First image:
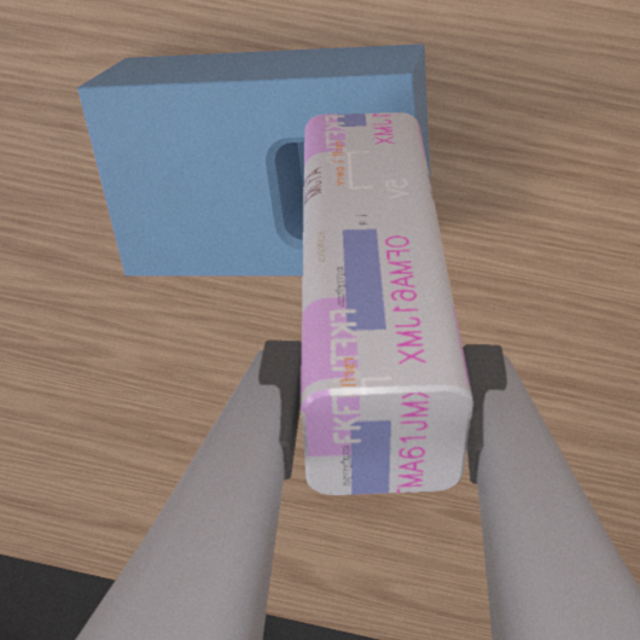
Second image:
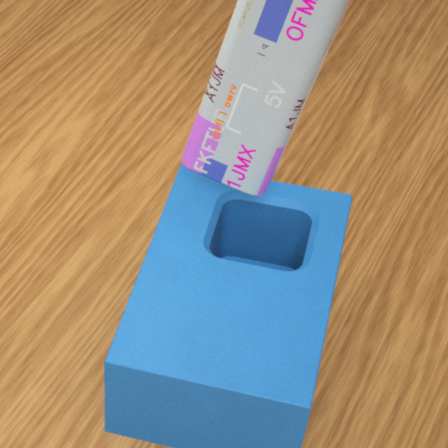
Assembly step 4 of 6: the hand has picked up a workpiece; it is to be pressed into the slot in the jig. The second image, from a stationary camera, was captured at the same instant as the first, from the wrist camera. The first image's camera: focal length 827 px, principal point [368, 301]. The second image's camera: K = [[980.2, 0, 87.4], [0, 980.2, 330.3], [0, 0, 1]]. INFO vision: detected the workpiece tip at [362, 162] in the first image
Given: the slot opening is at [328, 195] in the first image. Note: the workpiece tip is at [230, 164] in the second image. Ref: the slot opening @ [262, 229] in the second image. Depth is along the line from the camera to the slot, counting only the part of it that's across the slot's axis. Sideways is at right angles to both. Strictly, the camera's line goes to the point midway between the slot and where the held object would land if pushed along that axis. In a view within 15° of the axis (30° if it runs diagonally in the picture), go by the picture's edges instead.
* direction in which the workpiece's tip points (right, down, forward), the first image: [-0.05, -0.66, 0.75]
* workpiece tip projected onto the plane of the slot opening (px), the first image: [370, 144]
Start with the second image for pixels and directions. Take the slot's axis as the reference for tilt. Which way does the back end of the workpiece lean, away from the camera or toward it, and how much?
Away from the camera, 9 degrees.
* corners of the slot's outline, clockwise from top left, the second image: [225, 191], [315, 208], [301, 269], [206, 250]
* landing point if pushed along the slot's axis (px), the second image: [226, 195]
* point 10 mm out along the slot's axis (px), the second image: [266, 201]
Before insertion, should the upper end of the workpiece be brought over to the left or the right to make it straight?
left
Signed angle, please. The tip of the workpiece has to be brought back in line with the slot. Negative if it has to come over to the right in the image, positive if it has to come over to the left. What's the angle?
-13°
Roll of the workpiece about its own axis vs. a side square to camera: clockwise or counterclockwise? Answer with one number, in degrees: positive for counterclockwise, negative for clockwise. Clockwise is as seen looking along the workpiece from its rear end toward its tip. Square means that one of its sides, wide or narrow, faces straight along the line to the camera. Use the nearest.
-4
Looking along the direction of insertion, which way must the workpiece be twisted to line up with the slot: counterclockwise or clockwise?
counterclockwise
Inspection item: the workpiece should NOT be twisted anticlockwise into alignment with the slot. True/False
False
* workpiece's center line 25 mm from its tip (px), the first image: [368, 228]
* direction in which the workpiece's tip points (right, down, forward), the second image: [-0.24, 0.73, 0.64]
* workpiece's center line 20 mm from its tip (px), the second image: [254, 101]
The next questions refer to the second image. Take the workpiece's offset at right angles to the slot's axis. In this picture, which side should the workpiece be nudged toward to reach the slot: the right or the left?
It should be nudged toward the right.
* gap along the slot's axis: 11.7 mm
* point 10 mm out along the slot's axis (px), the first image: [320, 211]
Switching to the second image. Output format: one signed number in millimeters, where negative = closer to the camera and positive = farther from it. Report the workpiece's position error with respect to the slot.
12.6
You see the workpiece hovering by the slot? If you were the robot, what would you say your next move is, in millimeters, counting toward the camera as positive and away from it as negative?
+12.6 mm
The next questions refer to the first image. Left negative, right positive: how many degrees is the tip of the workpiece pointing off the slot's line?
-15°
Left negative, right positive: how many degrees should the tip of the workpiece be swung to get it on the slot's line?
15°
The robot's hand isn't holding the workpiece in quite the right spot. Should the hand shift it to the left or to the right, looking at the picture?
It should shift it to the left.
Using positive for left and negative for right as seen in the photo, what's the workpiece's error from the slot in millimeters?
-3.8 mm
